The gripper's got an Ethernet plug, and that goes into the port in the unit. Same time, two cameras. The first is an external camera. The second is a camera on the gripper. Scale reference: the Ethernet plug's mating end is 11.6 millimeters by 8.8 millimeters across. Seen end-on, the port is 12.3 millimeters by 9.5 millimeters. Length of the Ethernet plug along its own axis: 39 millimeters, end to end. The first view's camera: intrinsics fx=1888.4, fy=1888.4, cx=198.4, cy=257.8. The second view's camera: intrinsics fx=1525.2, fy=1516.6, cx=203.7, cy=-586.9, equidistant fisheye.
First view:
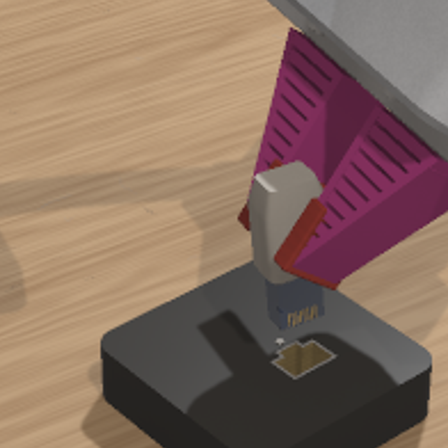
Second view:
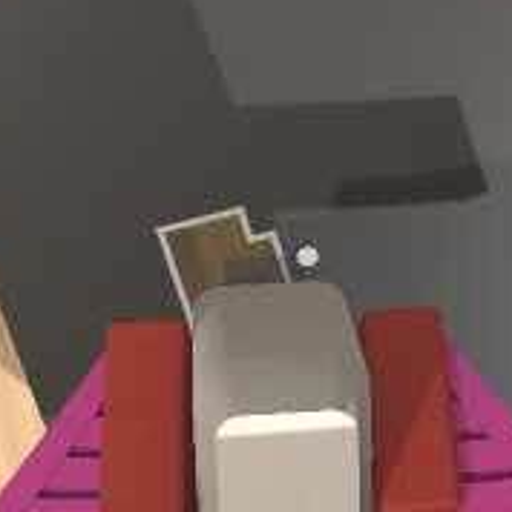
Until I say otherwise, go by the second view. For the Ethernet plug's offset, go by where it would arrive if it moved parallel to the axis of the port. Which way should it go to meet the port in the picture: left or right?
Left

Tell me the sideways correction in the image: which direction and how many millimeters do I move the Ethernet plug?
Left, 4 mm

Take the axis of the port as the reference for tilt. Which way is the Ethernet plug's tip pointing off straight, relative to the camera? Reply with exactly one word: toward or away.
away

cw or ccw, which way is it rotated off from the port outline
cw

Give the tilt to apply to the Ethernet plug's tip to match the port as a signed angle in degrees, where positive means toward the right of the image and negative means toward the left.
+3°

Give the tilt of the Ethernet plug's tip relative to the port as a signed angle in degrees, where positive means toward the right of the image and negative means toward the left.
-3°

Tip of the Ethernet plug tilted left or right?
Left
